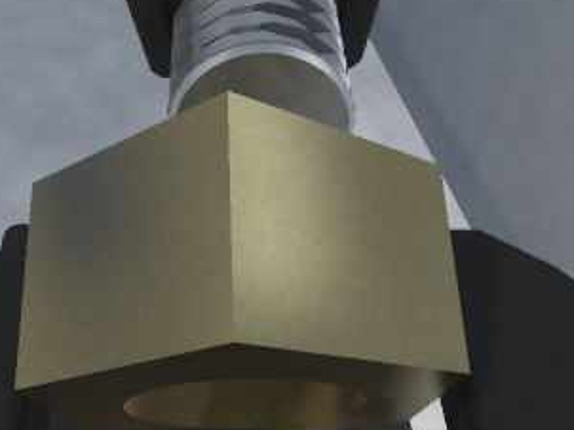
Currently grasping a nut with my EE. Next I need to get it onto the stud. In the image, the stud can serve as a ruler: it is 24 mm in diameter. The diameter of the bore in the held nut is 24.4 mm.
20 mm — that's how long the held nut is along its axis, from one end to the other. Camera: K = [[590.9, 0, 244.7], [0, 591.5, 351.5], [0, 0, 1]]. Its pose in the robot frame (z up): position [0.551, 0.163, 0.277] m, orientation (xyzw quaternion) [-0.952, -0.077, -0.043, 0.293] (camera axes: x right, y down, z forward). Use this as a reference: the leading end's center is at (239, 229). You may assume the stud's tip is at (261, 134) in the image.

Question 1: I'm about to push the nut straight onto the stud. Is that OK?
No. Tilt the nut's rear end 13.7° nearer to the camera, pivoting on its leading end. Shift the nut 3.1 mm to the right. Then slide it straight on.
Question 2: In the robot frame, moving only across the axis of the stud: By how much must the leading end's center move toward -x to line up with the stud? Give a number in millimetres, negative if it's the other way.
-3.0
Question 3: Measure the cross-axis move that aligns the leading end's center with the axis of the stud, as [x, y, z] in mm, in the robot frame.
[3.0, 0.4, 0.7]
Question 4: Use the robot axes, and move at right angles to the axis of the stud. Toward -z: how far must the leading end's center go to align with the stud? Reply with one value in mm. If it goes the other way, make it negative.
-0.7
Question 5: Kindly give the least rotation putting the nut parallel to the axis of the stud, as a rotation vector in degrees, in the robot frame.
[-13, -2, -2]
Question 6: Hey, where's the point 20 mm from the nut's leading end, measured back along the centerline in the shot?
(244, 404)
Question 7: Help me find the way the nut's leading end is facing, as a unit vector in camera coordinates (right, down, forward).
[-0.03, -0.96, 0.29]
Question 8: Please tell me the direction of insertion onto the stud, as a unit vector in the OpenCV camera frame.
[-0.02, -0.86, 0.51]
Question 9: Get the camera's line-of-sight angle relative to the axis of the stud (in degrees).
39.5°
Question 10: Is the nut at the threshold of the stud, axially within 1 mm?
No
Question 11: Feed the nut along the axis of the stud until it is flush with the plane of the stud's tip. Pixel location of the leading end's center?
(237, 136)
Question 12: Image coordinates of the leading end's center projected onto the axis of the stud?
(267, 226)
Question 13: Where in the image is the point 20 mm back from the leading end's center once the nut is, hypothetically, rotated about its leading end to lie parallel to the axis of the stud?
(243, 388)
